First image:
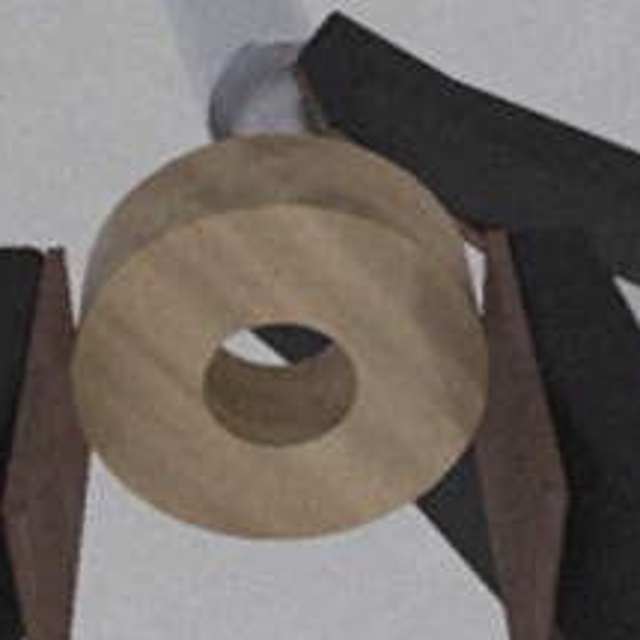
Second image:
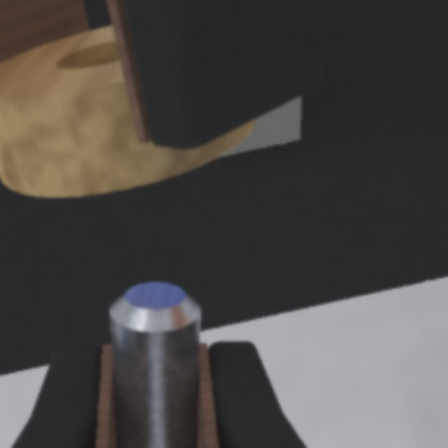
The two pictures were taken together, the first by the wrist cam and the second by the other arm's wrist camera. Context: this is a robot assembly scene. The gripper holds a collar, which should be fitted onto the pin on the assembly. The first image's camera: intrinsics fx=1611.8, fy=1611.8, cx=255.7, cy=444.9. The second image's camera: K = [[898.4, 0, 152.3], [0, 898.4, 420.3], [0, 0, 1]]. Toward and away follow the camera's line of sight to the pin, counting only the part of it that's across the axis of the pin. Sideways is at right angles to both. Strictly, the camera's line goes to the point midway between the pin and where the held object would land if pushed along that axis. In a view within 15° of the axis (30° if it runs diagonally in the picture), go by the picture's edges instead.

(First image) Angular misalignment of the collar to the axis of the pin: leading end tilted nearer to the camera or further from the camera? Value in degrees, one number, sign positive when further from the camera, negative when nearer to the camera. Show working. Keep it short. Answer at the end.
Leading end at (277, 306)
10 mm back along its center line: (279, 376)
If it were straight, that would be at (296, 360)
The difference has a component of 9.5 px further from the camera
At about 10.96 px/mm, that's 9.5 / 10.96 = 0.9 mm
Its rear end leans asin(0.9 / 10) = 5° that way, so its leading end points nearer to the camera
=> -5

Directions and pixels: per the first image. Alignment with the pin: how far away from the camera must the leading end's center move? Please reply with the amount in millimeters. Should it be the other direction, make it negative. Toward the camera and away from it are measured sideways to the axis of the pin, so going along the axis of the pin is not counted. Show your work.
The first image: leading end at (277, 306), pin at (344, 252)
The second image: leading end at (126, 145), pin at (155, 295)
Let g be the gap along the axis, d the offset away from the first image's camera, and s the offset to the right in the first image
s ≈ -7.3 mm
In the first image it looks 1.7 mm out along the axis: 0.44 g + 0.89 d + 0.05 s = 1.7
In the second image it looks 18.9 mm out along the axis: 0.89 g - 0.39 d - 0.23 s = 18.9
Solving: g = 16.7 mm, d = -6.0 mm
=> +6.0

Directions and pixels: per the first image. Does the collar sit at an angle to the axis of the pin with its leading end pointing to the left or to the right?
Right

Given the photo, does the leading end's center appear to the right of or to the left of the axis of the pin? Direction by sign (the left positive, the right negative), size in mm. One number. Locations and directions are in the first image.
+7.3
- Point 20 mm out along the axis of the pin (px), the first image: (388, 348)
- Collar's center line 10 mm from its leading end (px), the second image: (108, 64)
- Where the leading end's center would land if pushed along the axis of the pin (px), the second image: (130, 266)
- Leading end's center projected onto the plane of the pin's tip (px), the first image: (250, 228)
